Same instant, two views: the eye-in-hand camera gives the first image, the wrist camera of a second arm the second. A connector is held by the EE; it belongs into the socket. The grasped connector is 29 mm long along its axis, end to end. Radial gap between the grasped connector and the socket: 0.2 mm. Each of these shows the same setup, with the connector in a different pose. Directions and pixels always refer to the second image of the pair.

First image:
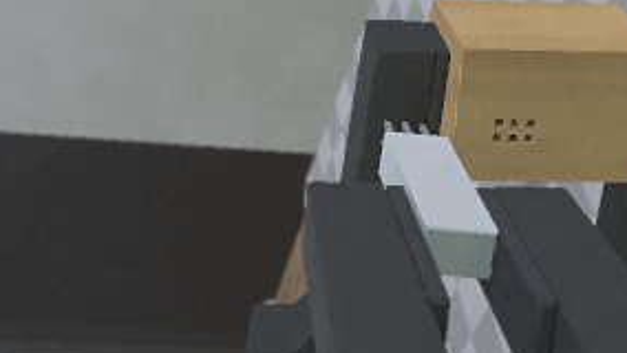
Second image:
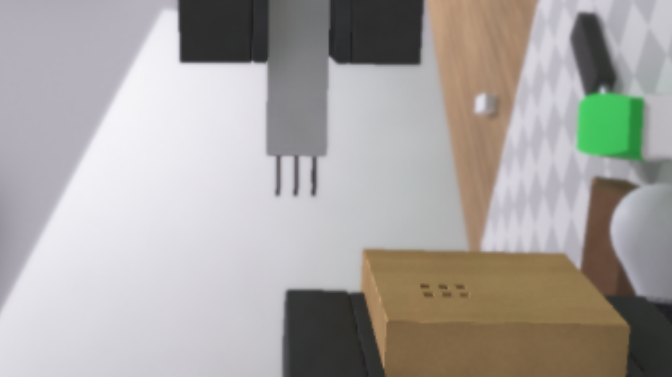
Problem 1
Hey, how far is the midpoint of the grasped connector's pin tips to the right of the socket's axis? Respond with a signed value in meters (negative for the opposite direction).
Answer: -0.0216
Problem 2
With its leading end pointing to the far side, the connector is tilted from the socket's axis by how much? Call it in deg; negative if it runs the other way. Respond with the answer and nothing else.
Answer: -4
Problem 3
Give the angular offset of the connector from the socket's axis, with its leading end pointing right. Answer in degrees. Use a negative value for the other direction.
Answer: 2

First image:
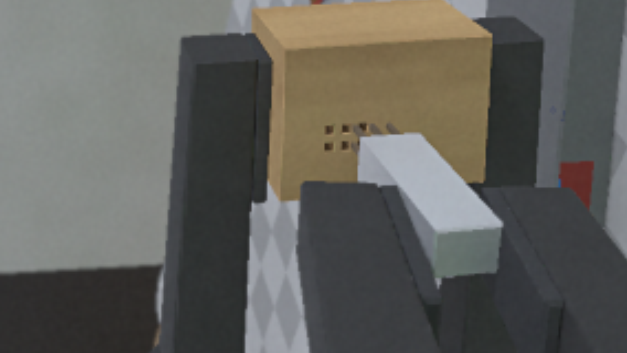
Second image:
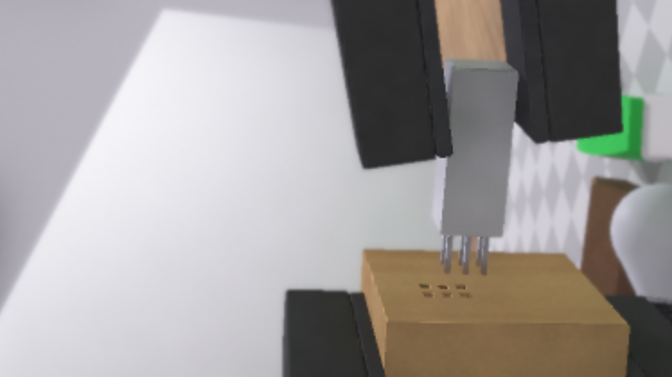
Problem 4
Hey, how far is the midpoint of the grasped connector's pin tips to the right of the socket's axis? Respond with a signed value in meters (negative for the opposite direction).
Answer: 0.0023
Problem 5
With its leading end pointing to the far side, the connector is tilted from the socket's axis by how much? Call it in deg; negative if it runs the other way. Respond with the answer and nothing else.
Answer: 1
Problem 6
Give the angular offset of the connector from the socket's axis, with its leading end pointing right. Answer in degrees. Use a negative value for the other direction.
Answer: -1
